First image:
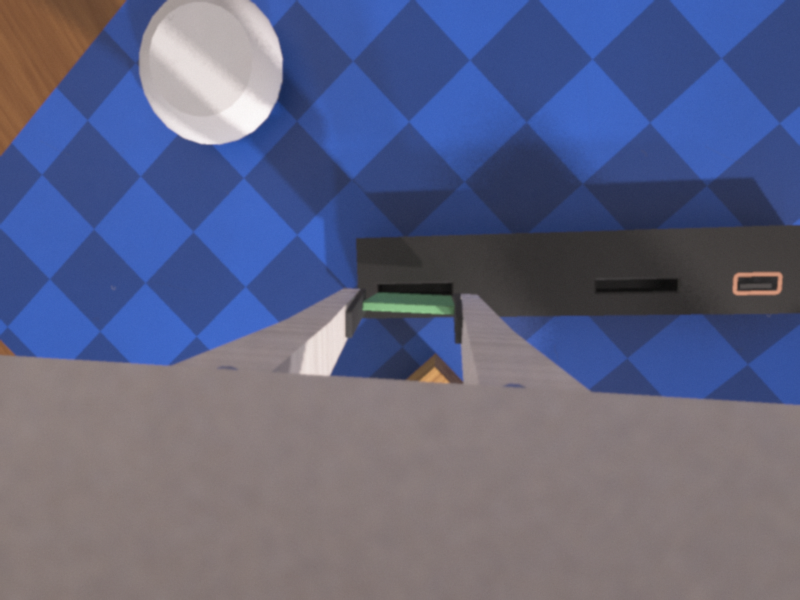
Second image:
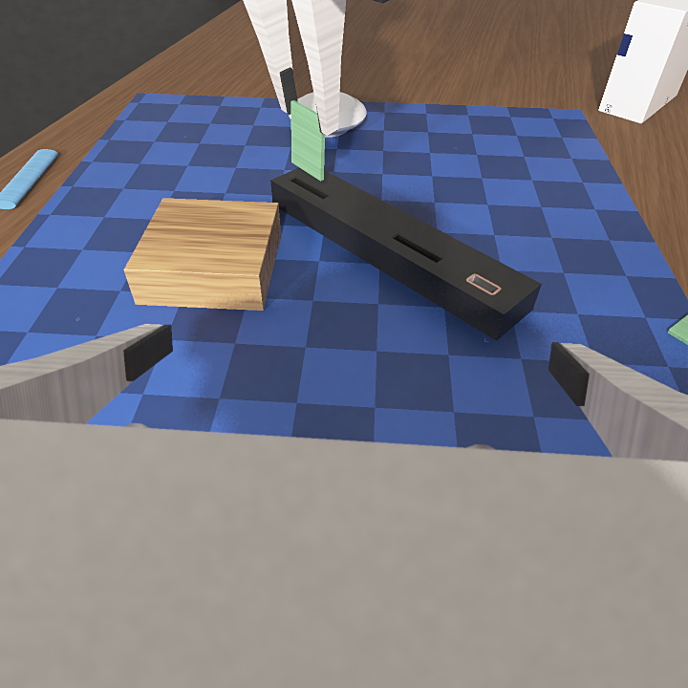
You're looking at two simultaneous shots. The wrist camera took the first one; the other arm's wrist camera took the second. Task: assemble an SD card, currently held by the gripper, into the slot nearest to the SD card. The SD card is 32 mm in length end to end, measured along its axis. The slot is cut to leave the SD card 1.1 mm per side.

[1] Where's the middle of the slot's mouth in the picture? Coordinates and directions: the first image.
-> (414, 289)
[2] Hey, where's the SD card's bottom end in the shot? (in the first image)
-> (414, 297)
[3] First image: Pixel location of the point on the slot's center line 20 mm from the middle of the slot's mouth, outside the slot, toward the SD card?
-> (409, 296)
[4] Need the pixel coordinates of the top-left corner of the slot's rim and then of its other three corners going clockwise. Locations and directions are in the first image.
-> (376, 284), (451, 282), (451, 295), (377, 296)
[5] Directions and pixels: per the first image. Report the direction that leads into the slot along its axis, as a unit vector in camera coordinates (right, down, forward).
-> [0.10, -0.13, 0.99]
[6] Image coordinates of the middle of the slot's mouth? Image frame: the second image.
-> (309, 187)
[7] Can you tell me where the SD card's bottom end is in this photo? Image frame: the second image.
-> (307, 171)
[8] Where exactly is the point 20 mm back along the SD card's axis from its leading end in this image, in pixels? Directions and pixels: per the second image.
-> (307, 133)
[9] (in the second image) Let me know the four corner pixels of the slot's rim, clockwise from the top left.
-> (289, 179), (296, 176), (329, 195), (323, 198)
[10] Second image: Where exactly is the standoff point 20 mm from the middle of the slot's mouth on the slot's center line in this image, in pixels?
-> (307, 151)
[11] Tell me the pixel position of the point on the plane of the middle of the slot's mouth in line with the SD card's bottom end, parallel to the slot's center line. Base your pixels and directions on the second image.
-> (308, 188)
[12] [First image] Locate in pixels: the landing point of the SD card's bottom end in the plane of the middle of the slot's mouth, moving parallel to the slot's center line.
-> (416, 293)
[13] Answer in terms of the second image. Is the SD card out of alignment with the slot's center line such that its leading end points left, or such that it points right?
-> Left
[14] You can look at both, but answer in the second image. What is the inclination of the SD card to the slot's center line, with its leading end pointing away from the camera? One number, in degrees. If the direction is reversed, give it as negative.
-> -1
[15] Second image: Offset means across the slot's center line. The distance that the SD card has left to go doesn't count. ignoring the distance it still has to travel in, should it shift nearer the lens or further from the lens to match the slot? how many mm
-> further from the lens, 1.5 mm
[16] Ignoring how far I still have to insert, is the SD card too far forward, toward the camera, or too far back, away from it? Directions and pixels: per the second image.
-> It's too far forward.
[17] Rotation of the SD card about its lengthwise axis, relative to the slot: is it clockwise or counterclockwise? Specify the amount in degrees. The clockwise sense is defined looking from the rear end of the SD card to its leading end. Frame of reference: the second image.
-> 4° clockwise
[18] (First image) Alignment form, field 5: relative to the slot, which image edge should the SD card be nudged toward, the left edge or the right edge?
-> Left edge
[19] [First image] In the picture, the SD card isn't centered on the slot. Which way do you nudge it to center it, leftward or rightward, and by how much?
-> Leftward, 0.8 mm
